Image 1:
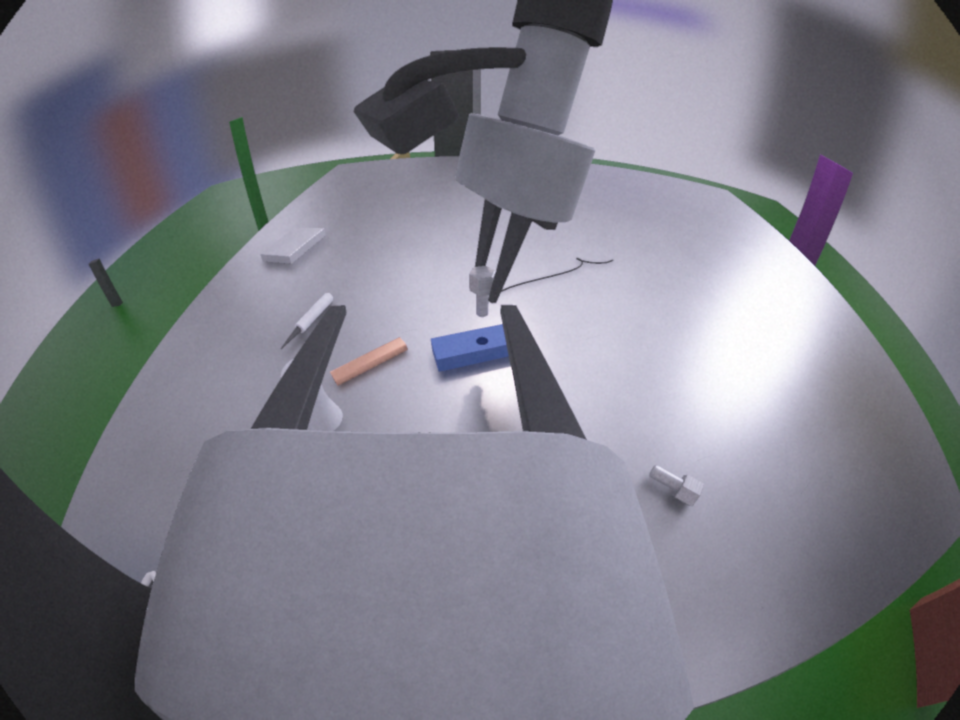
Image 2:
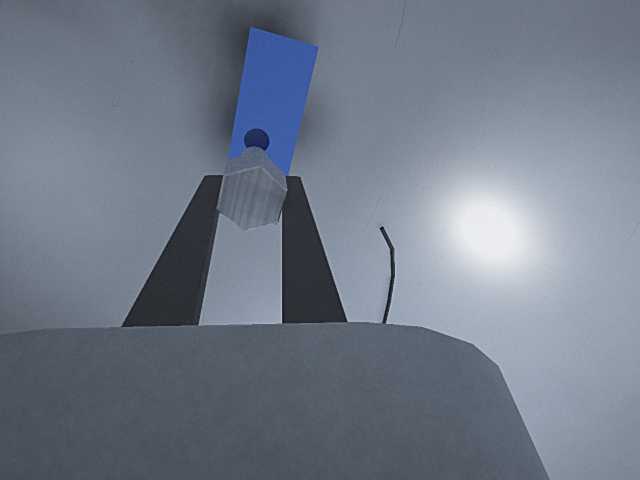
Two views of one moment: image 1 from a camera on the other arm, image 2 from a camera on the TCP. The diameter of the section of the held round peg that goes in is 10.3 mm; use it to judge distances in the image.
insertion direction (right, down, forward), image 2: [-0.10, -0.45, 0.89]
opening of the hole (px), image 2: (256, 141)
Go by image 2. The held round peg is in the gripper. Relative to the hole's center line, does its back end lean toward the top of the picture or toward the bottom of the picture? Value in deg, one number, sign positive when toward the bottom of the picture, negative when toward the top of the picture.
+1
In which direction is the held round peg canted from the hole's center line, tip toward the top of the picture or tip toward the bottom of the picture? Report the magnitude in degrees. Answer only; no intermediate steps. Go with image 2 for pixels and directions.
up, 1 degree
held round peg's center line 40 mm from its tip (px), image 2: (251, 199)
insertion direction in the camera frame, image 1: [0.00, 0.69, 0.72]
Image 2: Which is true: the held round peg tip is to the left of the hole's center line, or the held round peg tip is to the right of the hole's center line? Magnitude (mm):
right, 0.2 mm
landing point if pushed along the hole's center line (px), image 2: (257, 141)
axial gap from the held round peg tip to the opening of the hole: 29.4 mm
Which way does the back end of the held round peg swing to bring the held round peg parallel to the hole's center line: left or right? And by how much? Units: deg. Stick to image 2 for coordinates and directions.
left, 1 degree
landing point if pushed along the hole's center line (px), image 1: (482, 340)
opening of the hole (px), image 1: (482, 340)
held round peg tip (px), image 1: (482, 314)
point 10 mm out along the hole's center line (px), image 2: (255, 146)
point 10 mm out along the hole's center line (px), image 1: (482, 332)
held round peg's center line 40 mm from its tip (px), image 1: (482, 272)
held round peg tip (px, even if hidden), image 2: (254, 159)
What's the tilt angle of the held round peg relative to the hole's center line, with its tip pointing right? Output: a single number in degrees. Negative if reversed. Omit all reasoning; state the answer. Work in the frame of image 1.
0
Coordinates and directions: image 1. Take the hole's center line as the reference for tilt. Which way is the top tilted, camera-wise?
Away from the camera.
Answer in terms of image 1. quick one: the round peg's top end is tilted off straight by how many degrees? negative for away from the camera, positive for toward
-2°
